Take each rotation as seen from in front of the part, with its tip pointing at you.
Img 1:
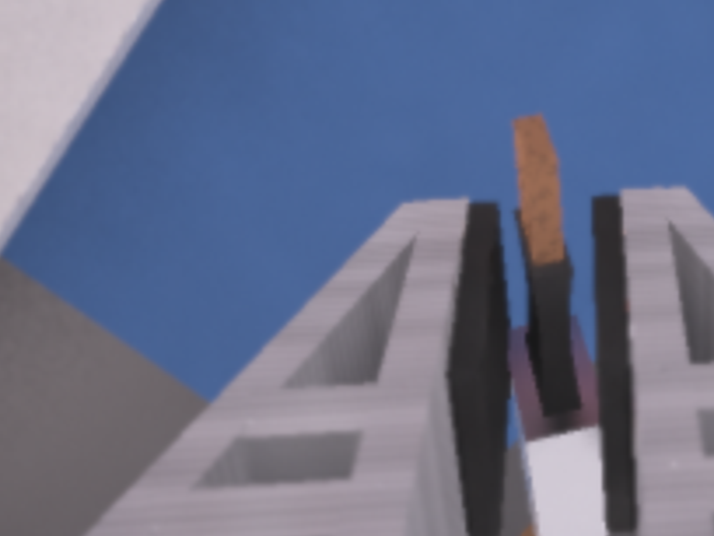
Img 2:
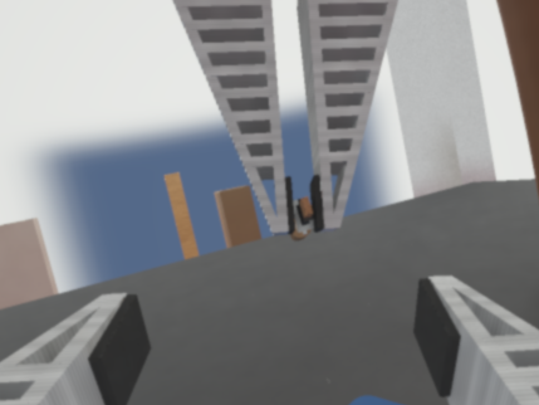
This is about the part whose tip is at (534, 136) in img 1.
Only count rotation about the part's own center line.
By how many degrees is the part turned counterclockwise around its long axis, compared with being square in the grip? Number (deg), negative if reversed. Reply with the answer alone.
12
